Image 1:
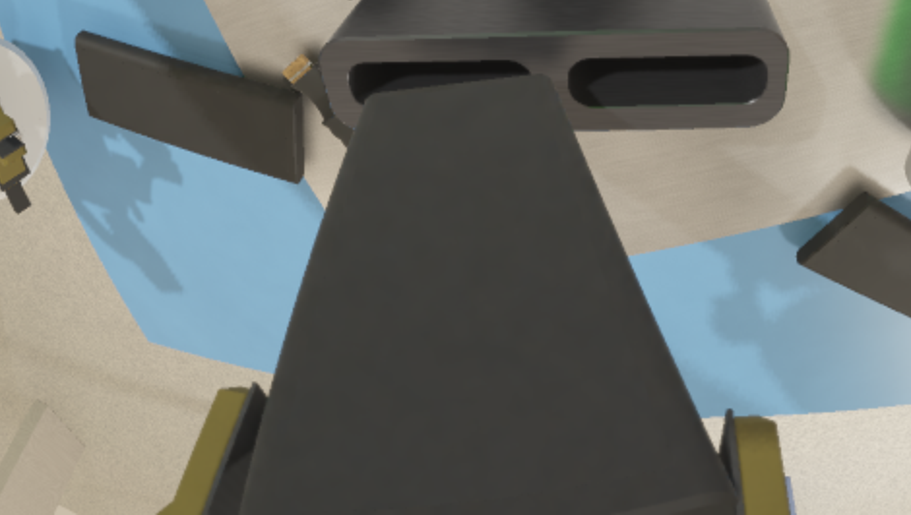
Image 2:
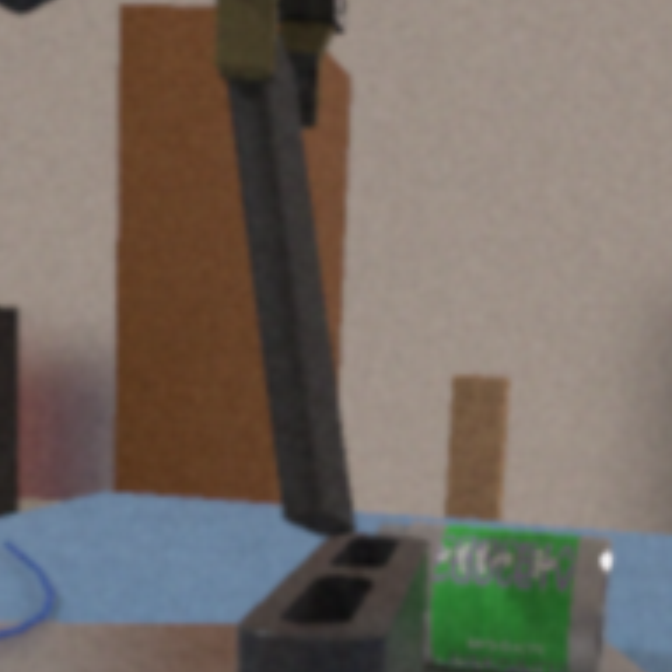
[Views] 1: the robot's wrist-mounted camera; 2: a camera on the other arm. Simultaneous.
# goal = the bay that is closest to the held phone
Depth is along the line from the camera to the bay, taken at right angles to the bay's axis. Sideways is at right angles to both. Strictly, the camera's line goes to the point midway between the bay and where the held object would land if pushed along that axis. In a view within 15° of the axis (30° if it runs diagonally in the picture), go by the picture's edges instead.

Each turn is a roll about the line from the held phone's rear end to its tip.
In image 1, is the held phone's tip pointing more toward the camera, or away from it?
away
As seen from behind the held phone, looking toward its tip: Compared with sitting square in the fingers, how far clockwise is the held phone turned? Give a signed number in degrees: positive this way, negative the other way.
-1
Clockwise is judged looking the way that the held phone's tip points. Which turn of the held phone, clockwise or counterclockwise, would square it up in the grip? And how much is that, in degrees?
clockwise, 1°
